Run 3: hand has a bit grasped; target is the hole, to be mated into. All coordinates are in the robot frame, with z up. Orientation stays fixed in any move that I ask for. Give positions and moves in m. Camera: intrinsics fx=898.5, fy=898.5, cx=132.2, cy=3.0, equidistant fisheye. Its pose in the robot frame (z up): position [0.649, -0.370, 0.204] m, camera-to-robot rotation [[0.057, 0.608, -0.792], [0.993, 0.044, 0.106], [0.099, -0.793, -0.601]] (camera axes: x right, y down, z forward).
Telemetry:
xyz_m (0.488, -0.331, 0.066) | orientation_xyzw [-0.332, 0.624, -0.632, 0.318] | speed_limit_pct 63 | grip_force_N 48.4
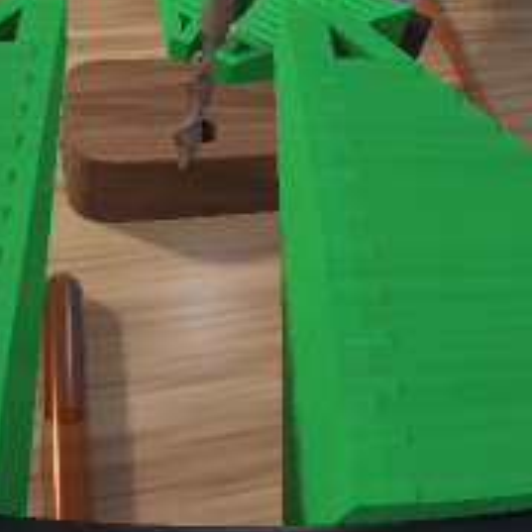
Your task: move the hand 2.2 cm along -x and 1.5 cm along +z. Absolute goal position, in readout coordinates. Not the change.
(0.466, -0.331, 0.081)
